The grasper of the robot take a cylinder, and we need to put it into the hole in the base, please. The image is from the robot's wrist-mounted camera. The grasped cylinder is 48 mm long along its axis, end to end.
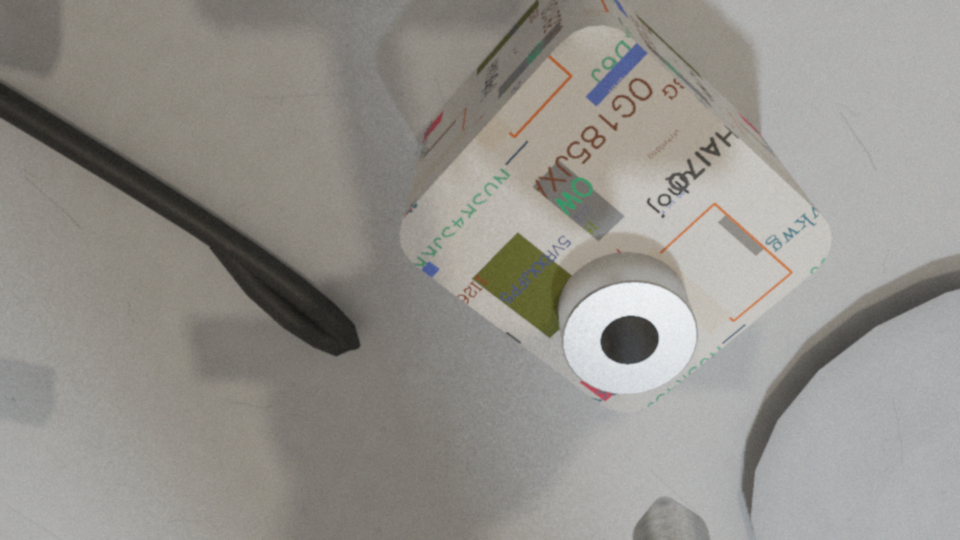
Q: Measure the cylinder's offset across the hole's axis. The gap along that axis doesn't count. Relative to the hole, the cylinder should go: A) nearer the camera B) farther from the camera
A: A

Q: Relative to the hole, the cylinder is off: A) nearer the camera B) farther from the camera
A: B

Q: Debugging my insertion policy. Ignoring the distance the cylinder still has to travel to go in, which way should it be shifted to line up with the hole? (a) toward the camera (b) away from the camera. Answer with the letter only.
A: a
